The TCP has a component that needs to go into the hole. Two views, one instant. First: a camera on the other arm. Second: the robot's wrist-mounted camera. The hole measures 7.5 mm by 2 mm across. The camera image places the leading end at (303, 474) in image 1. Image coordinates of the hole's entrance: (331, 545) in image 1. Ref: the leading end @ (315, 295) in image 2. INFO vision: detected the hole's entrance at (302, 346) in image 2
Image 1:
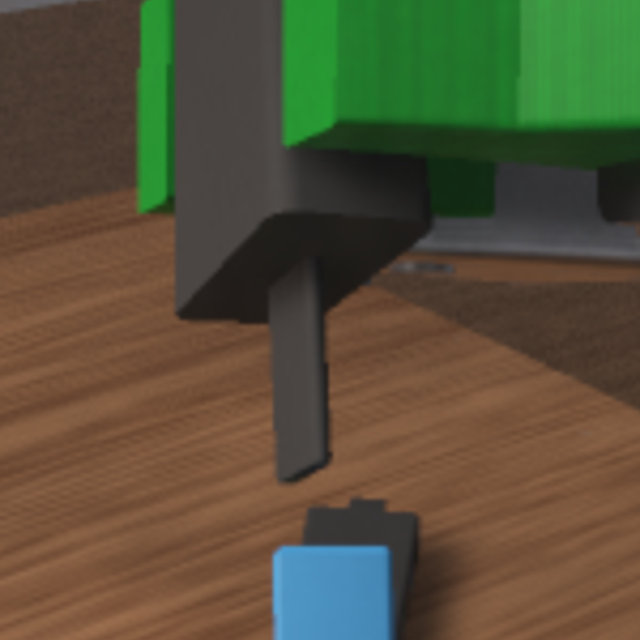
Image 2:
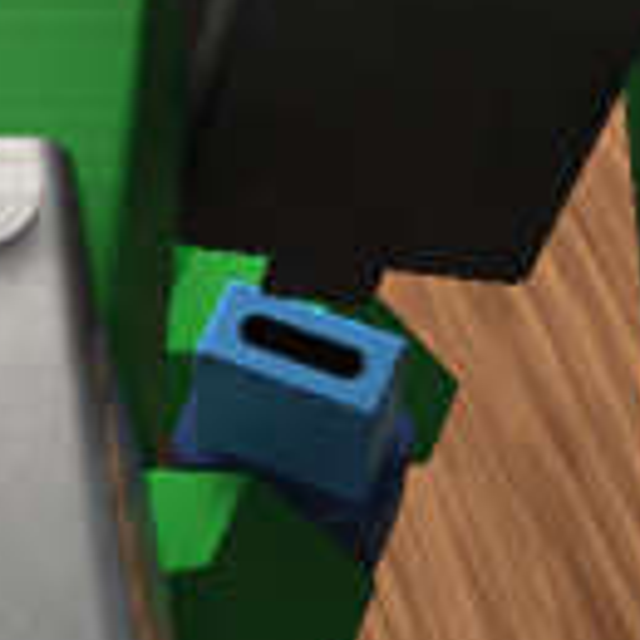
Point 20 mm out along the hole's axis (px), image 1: (326, 165)
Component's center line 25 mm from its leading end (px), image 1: (284, 35)
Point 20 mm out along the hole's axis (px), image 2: (320, 150)
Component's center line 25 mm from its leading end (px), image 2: (417, 32)
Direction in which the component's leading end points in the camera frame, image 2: [-0.22, 0.63, 0.75]
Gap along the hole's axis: 0.0037 m
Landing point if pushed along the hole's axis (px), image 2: (312, 327)
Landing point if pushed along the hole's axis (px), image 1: (304, 546)
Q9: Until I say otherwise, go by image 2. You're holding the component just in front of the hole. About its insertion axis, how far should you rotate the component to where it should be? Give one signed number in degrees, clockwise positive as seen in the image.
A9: +20°
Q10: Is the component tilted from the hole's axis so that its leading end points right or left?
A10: Left
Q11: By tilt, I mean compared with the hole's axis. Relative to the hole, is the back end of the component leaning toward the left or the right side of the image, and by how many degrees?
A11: Toward the right side, 8 degrees
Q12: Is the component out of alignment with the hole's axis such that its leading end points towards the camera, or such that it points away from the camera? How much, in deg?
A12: Away, 1°
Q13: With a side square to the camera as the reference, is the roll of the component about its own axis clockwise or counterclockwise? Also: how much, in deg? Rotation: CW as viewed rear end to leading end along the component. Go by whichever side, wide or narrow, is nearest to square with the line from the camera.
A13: Counterclockwise, 17°
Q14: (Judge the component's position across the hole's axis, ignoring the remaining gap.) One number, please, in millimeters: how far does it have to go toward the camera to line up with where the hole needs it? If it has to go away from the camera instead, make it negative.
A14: +1.3 mm
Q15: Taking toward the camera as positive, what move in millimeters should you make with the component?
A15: 1.3 mm
